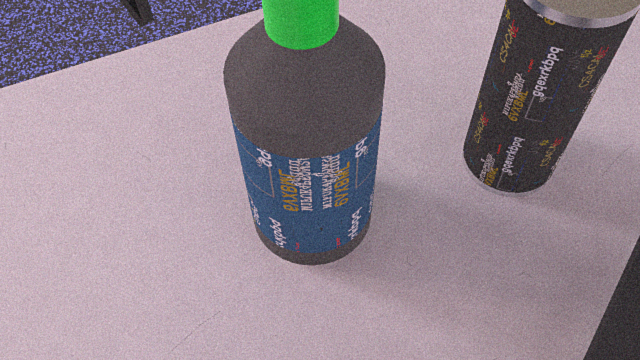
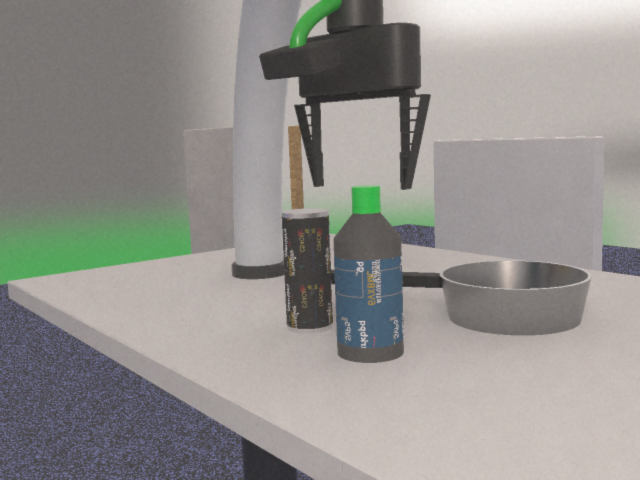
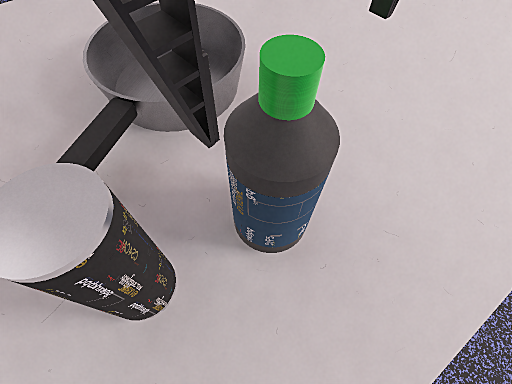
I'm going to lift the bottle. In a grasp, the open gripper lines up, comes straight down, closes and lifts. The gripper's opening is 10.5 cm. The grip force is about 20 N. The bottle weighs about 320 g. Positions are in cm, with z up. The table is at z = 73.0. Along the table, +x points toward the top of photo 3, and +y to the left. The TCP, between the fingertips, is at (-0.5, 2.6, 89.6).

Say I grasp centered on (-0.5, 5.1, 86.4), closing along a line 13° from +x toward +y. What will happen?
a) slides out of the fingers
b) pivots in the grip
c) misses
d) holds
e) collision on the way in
a
